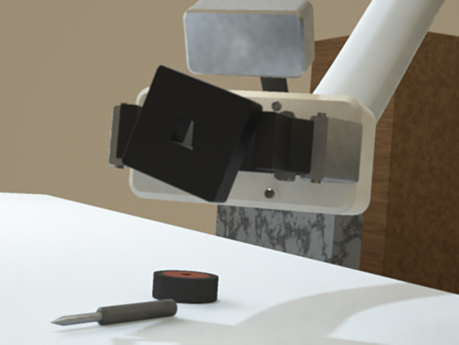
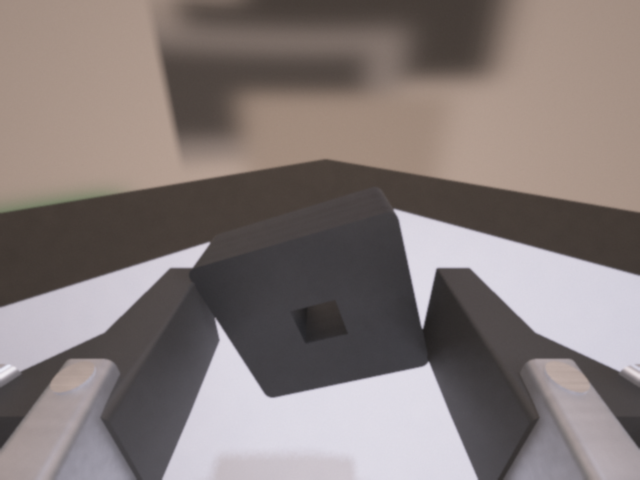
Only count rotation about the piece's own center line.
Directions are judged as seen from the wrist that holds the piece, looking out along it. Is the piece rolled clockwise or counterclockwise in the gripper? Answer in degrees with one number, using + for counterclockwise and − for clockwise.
+18
